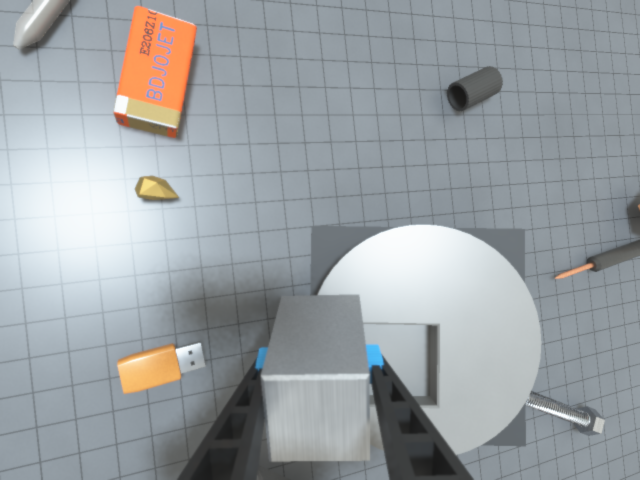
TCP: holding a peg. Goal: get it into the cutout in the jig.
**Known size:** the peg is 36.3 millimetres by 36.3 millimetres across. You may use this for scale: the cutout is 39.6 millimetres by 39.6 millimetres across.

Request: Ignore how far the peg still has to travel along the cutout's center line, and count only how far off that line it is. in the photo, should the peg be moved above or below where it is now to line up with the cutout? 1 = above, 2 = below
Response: 2
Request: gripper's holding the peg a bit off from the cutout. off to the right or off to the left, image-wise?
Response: to the left
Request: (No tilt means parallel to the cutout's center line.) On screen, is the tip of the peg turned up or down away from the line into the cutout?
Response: up
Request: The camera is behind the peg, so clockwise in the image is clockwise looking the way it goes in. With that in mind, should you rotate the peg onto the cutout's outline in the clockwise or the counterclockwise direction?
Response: Rotate it in the clockwise direction.
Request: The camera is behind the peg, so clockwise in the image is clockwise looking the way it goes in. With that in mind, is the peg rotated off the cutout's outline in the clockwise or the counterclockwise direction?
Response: It's rotated off in the counterclockwise direction.
